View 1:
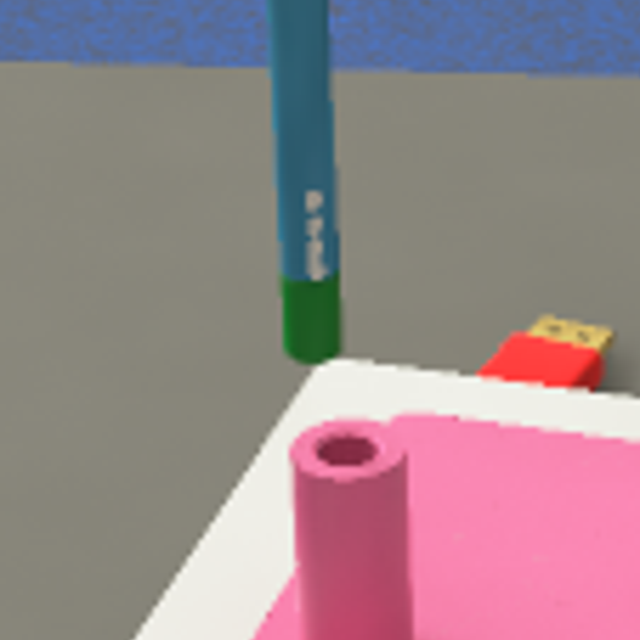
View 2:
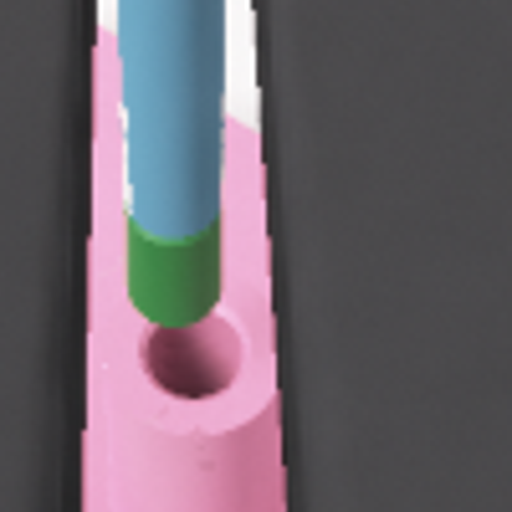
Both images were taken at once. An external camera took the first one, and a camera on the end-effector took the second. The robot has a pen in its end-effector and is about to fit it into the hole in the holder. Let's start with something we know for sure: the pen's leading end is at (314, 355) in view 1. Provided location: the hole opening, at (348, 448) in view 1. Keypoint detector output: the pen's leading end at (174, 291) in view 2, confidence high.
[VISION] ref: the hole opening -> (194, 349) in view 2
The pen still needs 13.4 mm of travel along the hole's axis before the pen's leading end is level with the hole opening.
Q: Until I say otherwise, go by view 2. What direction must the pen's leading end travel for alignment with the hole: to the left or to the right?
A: right
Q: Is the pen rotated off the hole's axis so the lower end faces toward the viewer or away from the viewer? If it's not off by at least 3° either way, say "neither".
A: neither
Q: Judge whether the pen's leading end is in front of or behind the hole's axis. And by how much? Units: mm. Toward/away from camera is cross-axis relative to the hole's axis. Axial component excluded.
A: in front, 3.2 mm
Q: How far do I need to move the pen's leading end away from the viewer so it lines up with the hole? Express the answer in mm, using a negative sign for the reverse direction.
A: 3.2
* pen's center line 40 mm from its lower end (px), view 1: (300, 60)
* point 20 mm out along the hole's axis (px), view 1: (341, 307)
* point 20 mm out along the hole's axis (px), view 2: (192, 200)
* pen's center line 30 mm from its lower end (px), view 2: (171, 38)
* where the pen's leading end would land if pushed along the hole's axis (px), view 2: (177, 388)
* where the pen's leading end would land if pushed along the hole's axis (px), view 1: (319, 448)
